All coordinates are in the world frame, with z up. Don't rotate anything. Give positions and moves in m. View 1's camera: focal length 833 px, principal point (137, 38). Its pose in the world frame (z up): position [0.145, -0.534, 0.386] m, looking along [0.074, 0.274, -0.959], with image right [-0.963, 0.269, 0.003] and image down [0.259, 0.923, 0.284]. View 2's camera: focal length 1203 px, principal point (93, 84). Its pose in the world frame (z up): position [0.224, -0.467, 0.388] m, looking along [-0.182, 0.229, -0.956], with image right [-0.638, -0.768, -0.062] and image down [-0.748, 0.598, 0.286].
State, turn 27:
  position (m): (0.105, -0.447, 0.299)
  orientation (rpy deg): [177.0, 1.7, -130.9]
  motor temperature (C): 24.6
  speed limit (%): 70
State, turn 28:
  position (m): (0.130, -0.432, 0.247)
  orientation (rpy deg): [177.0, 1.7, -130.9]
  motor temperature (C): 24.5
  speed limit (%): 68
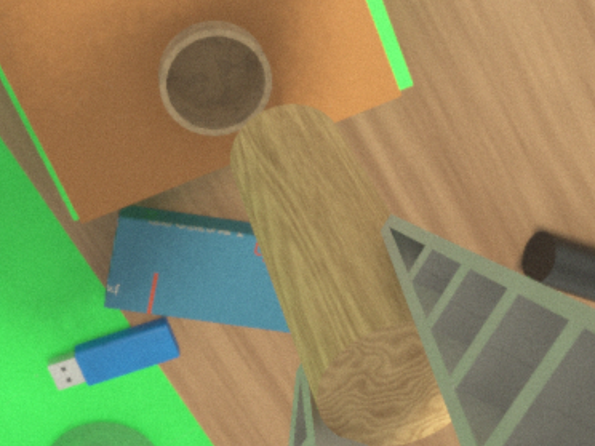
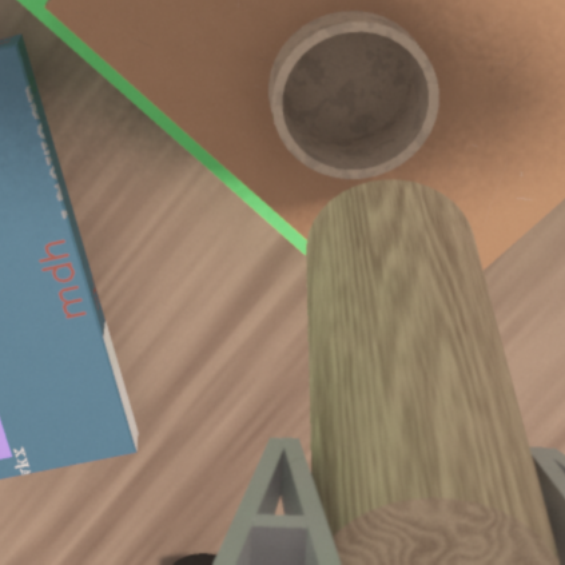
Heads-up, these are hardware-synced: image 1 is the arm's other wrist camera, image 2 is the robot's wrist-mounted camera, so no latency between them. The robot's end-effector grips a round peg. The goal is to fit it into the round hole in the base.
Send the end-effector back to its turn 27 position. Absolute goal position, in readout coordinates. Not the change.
(0.105, -0.447, 0.299)
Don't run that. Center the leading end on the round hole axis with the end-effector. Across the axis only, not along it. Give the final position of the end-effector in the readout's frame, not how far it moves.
(0.142, -0.441, 0.247)
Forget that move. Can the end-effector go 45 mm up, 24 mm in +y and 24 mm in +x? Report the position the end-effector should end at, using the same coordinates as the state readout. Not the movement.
(0.154, -0.408, 0.292)
